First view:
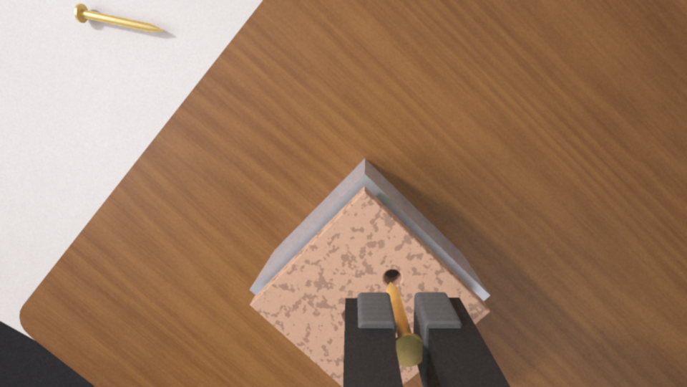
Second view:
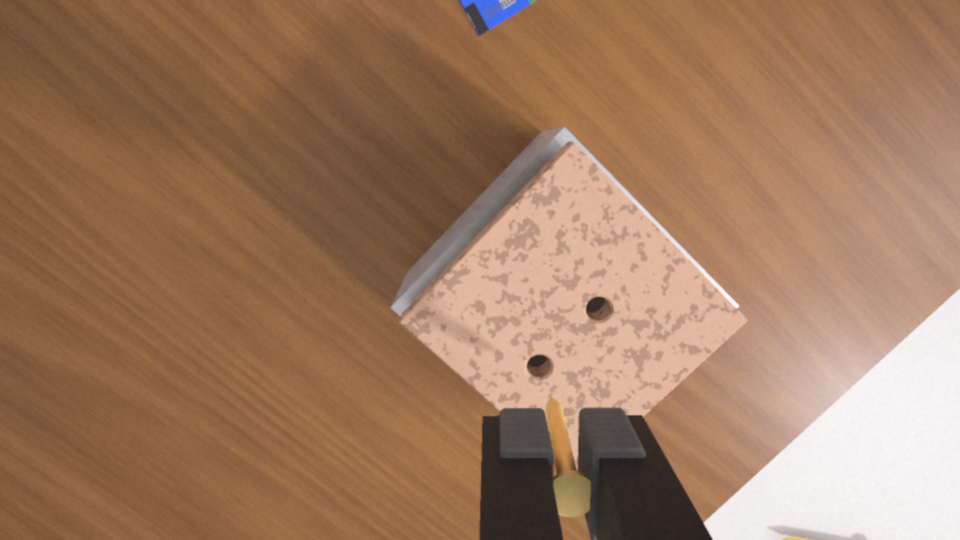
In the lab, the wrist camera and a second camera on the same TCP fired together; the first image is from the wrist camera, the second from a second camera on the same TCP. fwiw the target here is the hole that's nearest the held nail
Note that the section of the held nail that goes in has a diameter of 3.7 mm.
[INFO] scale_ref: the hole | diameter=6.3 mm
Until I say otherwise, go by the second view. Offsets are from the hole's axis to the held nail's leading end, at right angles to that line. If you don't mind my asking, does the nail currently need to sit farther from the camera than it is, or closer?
closer
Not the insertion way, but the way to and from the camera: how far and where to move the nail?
4 mm closer to the camera
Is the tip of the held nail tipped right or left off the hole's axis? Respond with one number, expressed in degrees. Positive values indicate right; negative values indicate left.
+3
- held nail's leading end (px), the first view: [390, 282]
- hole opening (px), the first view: [392, 278]
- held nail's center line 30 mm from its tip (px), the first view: [403, 332]
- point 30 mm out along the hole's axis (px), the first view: [399, 321]
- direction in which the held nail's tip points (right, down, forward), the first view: [0.00, -0.20, 0.98]
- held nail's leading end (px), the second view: [551, 397]
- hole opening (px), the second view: [539, 366]
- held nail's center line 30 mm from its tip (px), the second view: [565, 468]
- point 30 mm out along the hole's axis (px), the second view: [557, 423]
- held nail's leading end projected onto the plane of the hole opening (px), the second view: [545, 378]
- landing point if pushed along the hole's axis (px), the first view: [388, 269]
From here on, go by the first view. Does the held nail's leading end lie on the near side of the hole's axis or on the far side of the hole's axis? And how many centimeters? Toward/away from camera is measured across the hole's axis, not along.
near side, 0.3 cm
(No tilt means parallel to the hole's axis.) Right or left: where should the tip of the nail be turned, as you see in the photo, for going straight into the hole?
right
